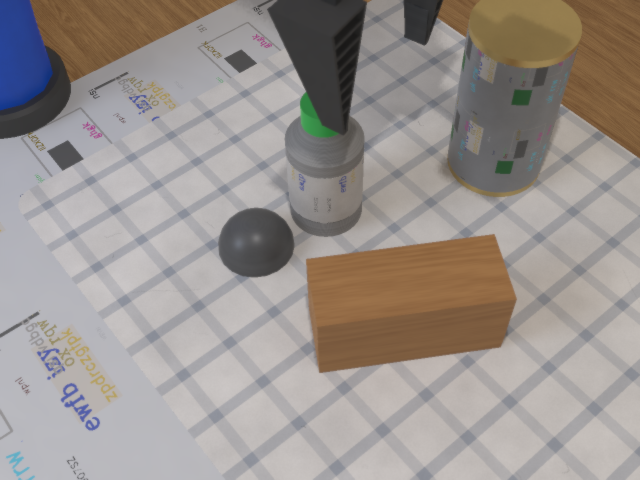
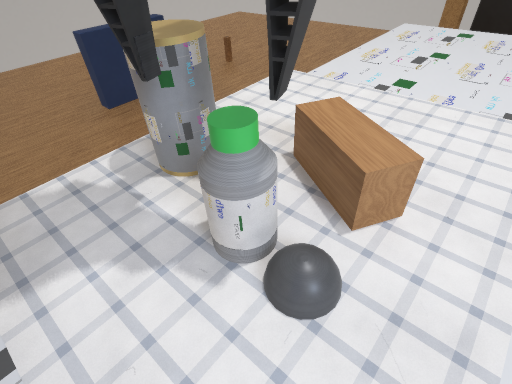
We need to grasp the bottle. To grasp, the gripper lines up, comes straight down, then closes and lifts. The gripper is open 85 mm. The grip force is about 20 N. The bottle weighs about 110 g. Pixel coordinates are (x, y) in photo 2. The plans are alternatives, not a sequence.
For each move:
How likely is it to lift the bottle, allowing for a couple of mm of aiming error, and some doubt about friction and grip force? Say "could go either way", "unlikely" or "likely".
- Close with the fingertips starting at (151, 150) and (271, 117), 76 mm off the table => unlikely
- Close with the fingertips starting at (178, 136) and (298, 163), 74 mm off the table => likely
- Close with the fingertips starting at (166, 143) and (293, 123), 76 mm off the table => unlikely
